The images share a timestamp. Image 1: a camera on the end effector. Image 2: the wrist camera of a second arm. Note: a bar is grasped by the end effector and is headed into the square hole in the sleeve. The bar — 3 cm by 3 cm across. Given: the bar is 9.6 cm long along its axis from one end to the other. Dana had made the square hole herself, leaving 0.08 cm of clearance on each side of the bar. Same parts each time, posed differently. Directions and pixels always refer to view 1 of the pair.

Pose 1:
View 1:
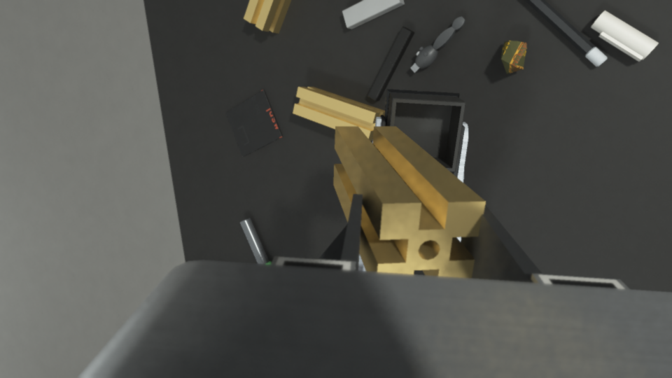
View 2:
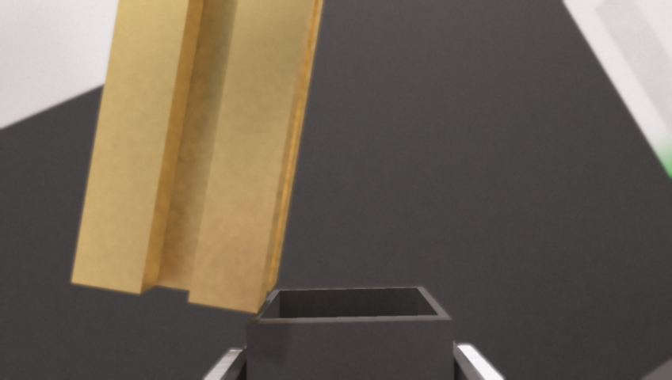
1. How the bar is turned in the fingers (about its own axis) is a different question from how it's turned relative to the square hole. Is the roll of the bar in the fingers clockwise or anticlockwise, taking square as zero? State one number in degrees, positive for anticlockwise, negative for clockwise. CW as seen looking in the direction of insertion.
0
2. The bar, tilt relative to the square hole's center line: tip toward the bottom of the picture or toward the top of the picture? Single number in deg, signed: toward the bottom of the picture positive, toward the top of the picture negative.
-2
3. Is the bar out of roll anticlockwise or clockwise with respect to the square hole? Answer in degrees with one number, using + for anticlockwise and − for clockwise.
1
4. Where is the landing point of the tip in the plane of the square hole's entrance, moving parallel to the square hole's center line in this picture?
(364, 152)
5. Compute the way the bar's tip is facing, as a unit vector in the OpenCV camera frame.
[-0.14, -0.36, 0.92]

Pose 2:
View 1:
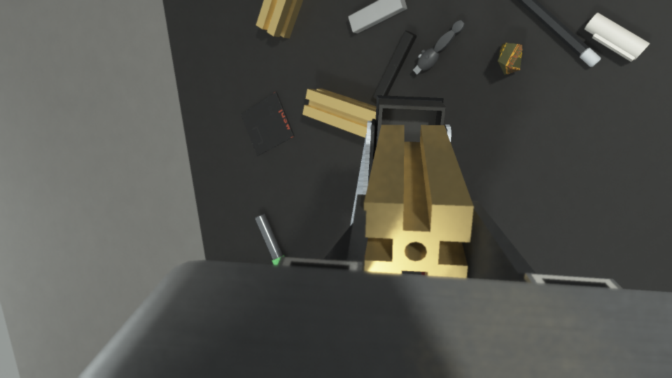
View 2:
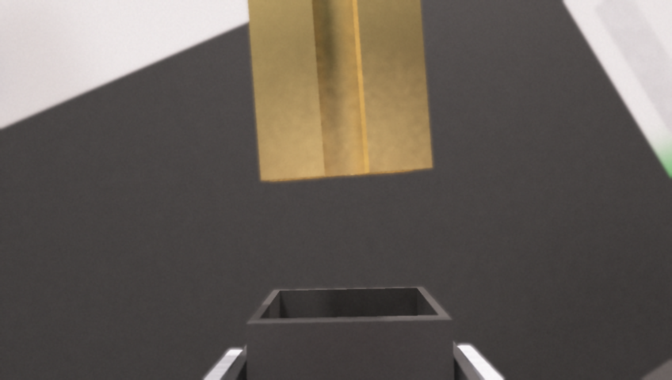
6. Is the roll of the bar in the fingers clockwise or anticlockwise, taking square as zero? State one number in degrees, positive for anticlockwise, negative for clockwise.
3
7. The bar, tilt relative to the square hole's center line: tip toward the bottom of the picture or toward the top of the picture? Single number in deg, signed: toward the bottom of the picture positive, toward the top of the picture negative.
-2
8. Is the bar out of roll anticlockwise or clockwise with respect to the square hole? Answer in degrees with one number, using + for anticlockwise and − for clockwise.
3
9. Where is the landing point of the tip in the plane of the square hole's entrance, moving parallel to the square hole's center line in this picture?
(408, 142)
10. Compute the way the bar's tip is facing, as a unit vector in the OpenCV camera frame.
[0.15, -0.37, 0.92]
